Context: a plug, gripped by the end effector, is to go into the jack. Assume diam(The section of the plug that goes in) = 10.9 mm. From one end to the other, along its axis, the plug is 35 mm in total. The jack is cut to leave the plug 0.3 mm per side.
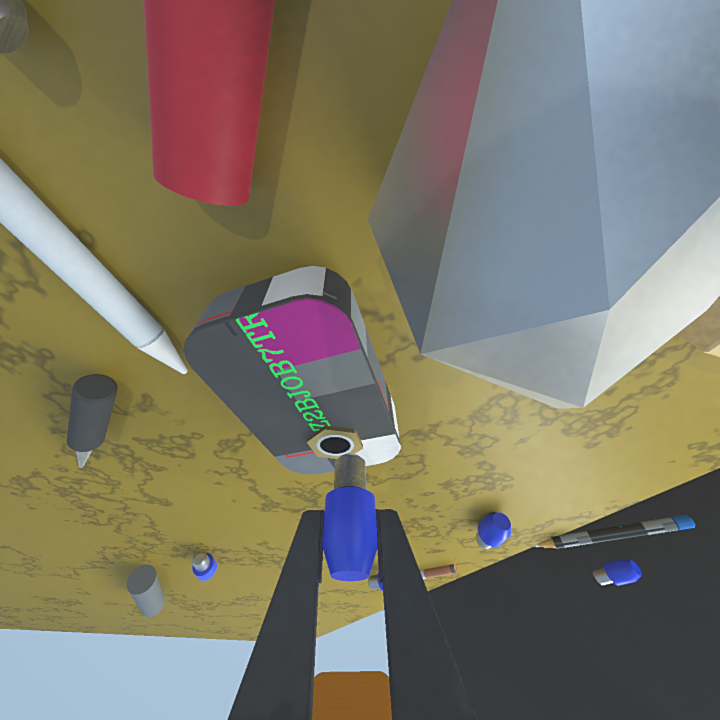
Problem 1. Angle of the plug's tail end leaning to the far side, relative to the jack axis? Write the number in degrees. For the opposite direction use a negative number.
-0.1
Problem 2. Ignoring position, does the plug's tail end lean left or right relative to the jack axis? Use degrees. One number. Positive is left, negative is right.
+0.6
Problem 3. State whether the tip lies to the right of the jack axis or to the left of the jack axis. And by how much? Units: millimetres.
right, 5.6 mm
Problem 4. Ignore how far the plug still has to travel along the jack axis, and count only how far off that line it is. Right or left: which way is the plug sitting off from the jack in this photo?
right
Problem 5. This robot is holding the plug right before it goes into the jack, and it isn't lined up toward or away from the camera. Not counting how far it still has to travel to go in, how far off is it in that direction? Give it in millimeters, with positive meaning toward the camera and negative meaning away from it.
-1.5 mm
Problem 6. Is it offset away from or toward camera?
Away
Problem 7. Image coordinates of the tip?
(350, 458)
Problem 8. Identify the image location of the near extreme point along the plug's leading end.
(350, 453)
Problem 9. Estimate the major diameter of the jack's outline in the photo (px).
31 px
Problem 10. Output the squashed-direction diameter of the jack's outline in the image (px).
17 px
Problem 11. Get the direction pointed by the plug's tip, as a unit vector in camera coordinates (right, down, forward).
[0.01, -0.65, 0.76]
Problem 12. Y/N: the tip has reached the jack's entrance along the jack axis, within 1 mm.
no
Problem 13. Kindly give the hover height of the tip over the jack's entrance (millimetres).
4.4 mm
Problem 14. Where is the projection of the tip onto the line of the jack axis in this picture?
(334, 456)
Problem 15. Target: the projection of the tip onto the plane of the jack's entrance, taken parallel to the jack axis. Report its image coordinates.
(350, 448)
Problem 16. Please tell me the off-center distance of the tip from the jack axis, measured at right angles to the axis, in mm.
5.8 mm
